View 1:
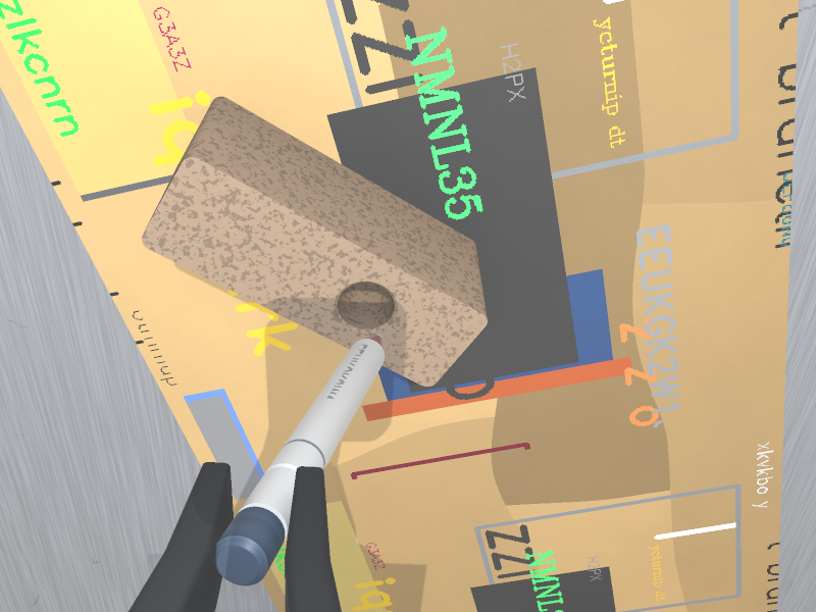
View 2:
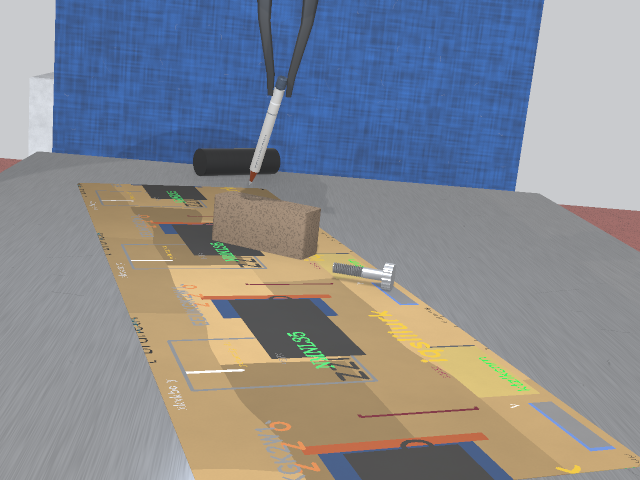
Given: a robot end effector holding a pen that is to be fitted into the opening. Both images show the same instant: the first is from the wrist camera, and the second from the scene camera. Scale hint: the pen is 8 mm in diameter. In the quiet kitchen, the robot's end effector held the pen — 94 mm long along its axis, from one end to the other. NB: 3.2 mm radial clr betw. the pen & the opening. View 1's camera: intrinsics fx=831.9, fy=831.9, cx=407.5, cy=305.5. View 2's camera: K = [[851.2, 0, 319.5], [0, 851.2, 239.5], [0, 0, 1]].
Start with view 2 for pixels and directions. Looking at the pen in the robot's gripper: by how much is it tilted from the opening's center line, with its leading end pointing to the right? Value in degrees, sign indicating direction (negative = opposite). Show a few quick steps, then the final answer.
Leading end at (249, 184)
50 mm back along its center line: (266, 129)
If it were straight, that would be at (254, 122)
The difference has a component of 12.6 px to the right
At about 1.28 px/mm, that's 12.6 / 1.28 = 9.8 mm
Its tail end leans asin(9.8 / 50) = 11° that way, so its leading end points to the left
=> -11

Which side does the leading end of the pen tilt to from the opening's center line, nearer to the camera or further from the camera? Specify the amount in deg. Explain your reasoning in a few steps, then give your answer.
If it were straight, the pen would be seen about 80° from end-on
It's seen about 64° from end-on
Its tail end leans 80 - 64 = 16° nearer to the camera, so its leading end points further from the camera
=> Further, 16°

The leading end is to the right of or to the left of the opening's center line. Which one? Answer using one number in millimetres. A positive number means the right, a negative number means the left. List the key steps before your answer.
Leading end at (249, 184), opening at (253, 198)
Gap along the axis ≈ 11.0 mm
Pushed straight in, it lands at (248, 198)
Its miss has a component of 4.6 px to the left
Scale that way ≈ 1.24 px/mm
Offset = 4.6 / 1.24 = 3.7 mm
=> -3.7
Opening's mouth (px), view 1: (365, 308)
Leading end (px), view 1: (380, 335)
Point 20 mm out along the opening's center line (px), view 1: (363, 357)
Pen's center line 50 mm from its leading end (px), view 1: (324, 423)
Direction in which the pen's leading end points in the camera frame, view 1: [0.17, -0.30, 0.94]
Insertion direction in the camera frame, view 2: [-0.10, 0.97, 0.23]
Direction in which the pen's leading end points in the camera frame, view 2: [-0.31, 0.82, 0.48]
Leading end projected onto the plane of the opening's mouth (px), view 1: (380, 309)

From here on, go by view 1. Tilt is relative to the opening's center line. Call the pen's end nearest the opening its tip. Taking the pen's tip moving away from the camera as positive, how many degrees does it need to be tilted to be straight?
-17°

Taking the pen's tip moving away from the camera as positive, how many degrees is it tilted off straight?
17°
